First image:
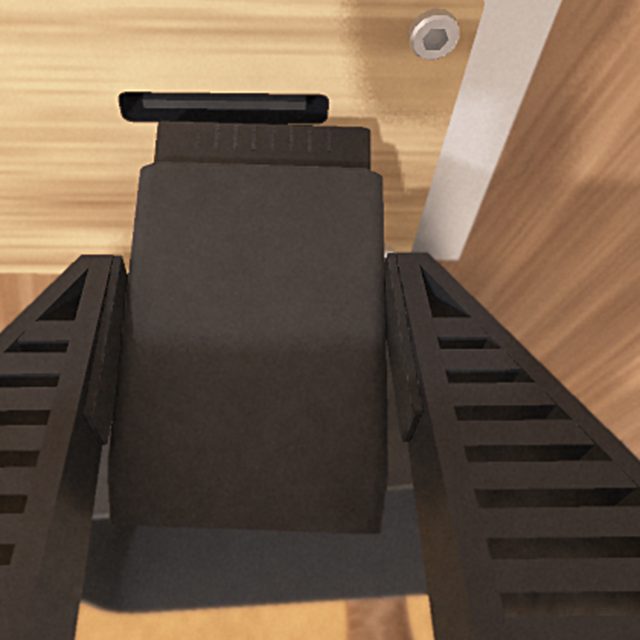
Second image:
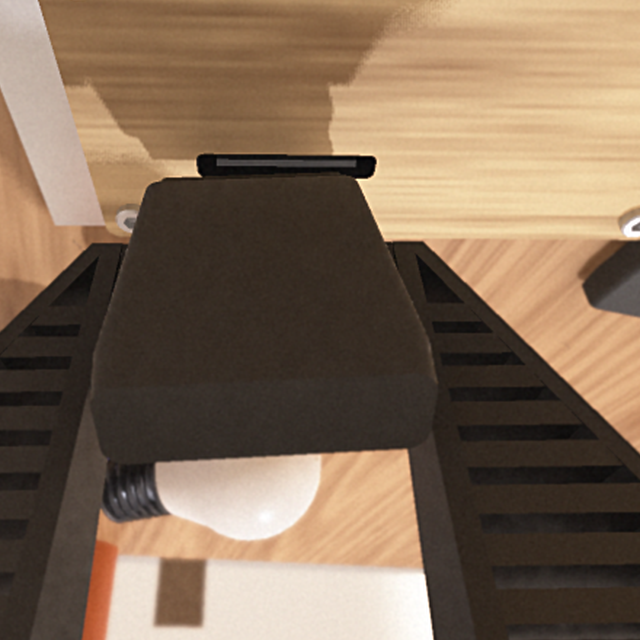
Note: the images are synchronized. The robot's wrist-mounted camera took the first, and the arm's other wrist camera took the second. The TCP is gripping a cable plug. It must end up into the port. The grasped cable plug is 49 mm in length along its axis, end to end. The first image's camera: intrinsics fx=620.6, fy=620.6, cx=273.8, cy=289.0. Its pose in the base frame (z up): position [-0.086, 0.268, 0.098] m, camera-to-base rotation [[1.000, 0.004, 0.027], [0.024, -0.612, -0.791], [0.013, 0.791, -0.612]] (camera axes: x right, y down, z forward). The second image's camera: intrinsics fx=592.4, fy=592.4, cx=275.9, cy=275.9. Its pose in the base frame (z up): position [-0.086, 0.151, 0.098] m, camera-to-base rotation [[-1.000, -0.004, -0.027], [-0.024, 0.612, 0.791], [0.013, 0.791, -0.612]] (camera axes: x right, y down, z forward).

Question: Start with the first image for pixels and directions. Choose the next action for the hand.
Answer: Swing the cable plug's rear end 20.4° towards the camera, pivoting on its tip. Move the cable plug 5 mm left. Then slide it straight in.
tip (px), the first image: (264, 131)
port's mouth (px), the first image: (224, 108)
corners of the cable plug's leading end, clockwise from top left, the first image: (156, 119), (372, 126), (367, 143), (161, 137)
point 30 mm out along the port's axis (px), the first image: (214, 278)
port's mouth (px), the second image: (286, 166)
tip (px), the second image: (252, 187)
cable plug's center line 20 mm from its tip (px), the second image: (256, 250)
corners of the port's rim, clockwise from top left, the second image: (195, 153), (378, 155), (373, 178), (197, 177)
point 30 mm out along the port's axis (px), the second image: (292, 323)
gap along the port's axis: 5 mm
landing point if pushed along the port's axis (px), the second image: (252, 165)
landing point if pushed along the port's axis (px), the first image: (264, 109)
